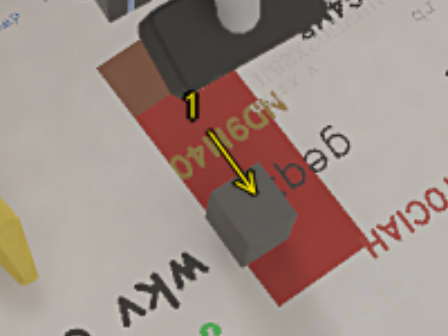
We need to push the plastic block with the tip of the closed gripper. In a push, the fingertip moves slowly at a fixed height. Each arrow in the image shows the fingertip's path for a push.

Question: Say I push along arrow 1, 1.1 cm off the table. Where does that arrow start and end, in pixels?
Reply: From (209, 132) to (253, 192)

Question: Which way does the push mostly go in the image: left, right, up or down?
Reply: down

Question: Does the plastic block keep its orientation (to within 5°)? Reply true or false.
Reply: false
